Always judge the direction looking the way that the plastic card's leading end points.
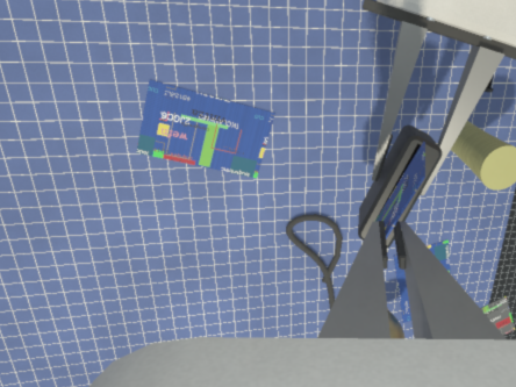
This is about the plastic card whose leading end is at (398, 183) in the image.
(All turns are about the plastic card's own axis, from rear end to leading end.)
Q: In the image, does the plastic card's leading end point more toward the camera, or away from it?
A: away

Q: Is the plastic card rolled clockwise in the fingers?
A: yes
